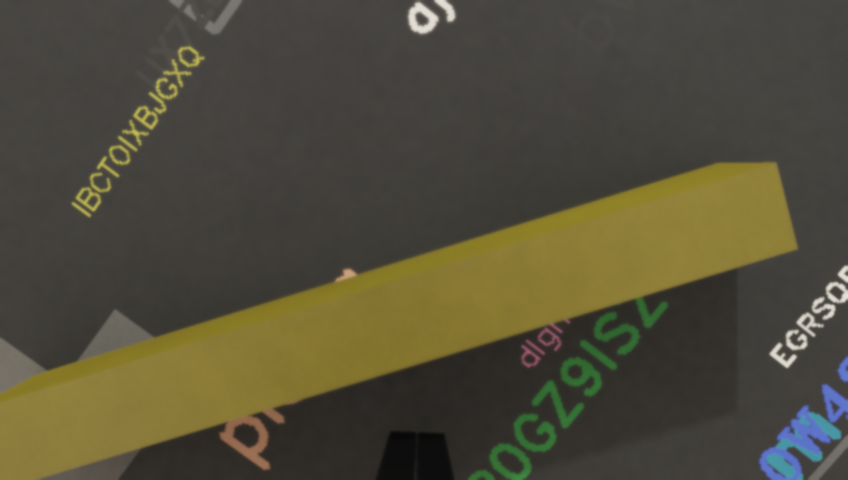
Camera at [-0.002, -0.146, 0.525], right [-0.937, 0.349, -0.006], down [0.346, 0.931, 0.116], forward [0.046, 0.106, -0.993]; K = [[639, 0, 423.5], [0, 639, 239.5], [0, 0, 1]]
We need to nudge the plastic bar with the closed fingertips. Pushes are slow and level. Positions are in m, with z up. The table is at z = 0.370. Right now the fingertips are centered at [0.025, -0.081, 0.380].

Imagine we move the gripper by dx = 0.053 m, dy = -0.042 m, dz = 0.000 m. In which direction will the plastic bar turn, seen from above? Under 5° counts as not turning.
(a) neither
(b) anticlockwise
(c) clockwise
c

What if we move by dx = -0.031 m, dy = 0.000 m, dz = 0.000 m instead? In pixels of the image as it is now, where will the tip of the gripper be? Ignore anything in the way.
[540, 416]

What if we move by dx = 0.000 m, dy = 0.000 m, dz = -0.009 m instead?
[416, 444]
